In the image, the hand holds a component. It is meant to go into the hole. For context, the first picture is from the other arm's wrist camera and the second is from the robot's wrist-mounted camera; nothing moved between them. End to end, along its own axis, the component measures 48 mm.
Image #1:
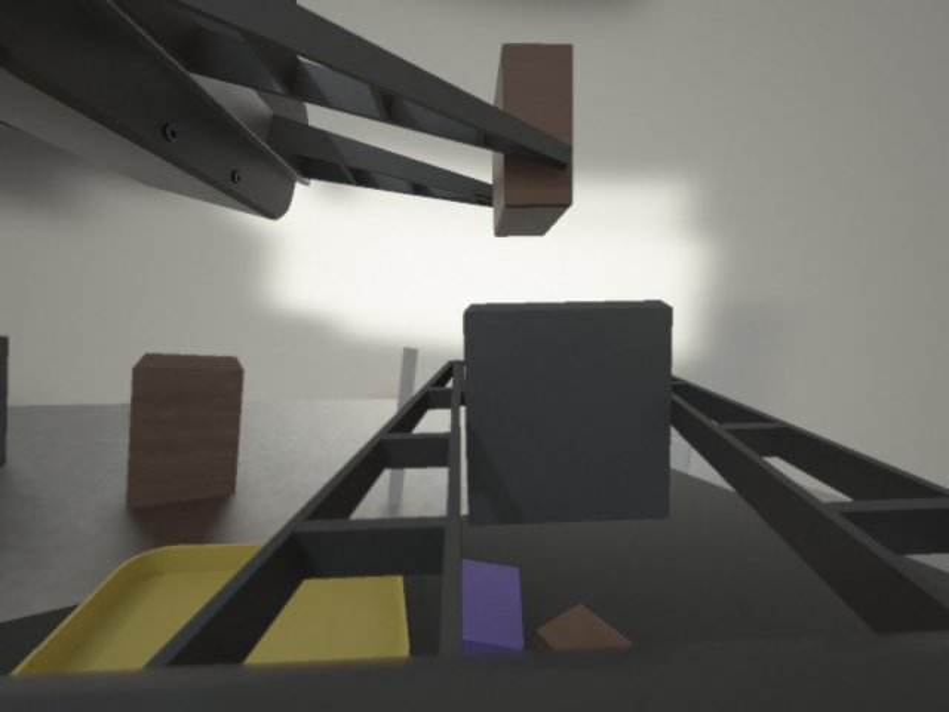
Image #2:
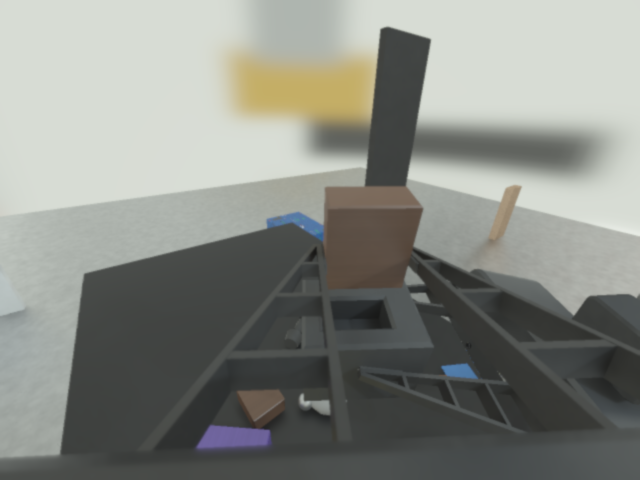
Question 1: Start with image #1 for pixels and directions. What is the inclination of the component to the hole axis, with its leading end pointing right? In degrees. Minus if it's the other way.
0.0
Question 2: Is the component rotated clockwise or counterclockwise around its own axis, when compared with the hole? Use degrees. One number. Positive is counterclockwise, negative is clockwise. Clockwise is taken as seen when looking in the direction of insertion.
0.0
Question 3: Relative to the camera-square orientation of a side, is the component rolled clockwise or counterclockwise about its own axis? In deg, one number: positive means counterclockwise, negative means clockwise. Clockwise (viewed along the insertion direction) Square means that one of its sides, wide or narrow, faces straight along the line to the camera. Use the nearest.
9.9
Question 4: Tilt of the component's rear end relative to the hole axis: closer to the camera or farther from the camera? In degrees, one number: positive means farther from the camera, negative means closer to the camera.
0.0
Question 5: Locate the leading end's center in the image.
(527, 224)
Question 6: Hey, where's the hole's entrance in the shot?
(528, 308)
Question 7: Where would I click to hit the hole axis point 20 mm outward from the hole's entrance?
(527, 252)
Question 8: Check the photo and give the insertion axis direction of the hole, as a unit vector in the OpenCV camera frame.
[0.02, 1.00, 0.08]
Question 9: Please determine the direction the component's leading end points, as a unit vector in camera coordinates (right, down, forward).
[0.02, 1.00, 0.08]
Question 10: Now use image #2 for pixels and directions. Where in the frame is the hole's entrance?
(354, 311)
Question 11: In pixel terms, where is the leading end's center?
(359, 275)
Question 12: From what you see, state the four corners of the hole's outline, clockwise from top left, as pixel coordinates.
(320, 298), (383, 297), (392, 326), (322, 328)
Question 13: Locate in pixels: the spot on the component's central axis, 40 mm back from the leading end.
(369, 210)
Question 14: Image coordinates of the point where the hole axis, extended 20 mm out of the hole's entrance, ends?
(358, 288)
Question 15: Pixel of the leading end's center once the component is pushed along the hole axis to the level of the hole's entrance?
(354, 311)
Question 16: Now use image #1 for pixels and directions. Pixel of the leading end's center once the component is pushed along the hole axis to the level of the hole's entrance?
(528, 308)
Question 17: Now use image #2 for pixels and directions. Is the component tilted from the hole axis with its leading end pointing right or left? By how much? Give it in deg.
0.0°
